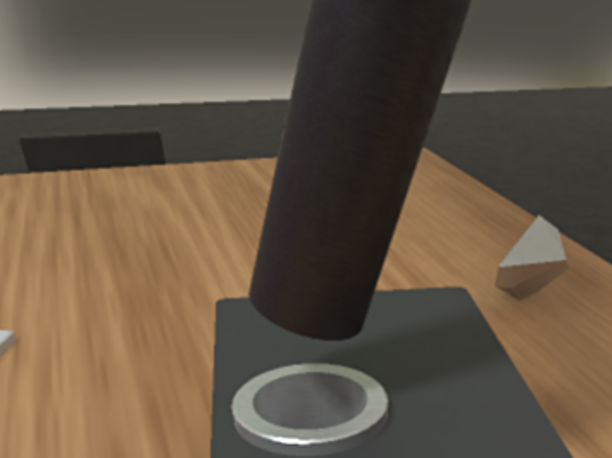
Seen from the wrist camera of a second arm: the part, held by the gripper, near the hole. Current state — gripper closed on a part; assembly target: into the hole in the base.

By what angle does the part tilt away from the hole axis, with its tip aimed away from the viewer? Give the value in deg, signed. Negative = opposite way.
5
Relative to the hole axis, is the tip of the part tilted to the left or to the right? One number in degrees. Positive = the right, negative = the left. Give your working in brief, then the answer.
Tip at (307, 307)
50 mm back along its center line: (372, 68)
If it were straight, that would be at (287, 46)
The difference has a component of 83.4 px to the right
At about 5.49 px/mm, that's 83.4 / 5.49 = 15.2 mm
Its rear end leans asin(15.2 / 50) = 18° that way, so its tip points to the left
Final answer: -18
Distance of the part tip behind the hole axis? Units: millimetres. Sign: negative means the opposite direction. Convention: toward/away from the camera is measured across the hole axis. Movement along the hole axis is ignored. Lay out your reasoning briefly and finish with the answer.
Tip at (307, 307), hole at (310, 399)
Gap along the axis ≈ 19.5 mm
Pushed straight in, it lands at (313, 384)
Its miss has a component of 14.8 px away from the viewer
Scale that way ≈ 2.08 px/mm
Offset = 14.8 / 2.08 = 7.1 mm
Final answer: 7.1
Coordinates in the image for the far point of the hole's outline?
(308, 372)
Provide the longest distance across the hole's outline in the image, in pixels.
115
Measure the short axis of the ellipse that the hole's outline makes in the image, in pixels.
58
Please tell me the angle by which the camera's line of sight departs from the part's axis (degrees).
63
